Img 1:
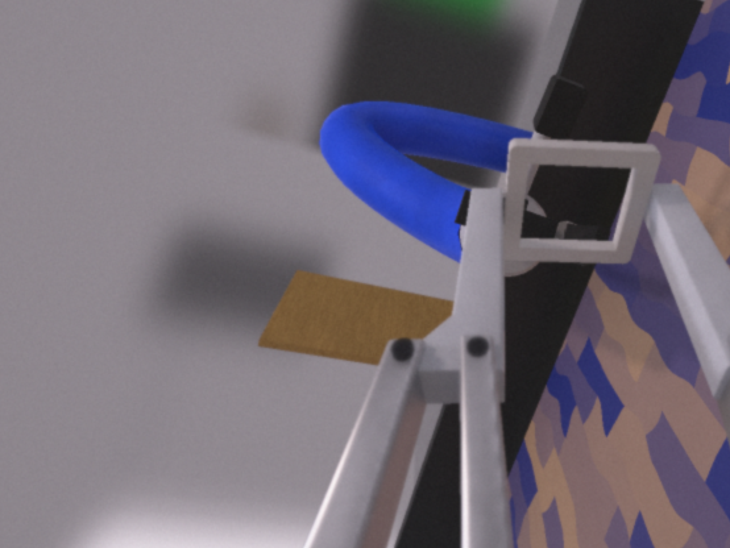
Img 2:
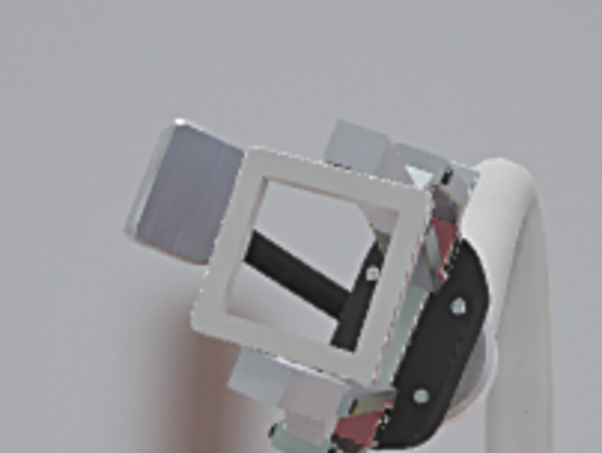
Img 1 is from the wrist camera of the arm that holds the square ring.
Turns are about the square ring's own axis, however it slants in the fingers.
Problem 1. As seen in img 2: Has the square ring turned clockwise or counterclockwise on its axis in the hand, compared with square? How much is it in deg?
counterclockwise, 5°
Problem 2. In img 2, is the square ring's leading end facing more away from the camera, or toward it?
toward
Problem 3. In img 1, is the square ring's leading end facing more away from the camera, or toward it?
away
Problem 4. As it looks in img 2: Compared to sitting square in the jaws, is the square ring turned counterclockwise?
yes
